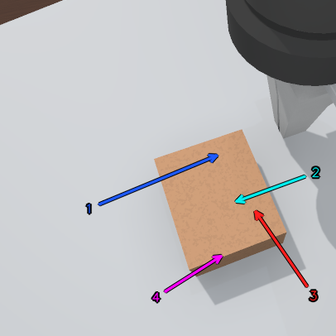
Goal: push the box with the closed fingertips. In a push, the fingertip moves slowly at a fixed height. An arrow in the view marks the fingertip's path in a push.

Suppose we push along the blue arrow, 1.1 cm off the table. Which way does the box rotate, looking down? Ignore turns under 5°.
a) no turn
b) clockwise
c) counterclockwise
b
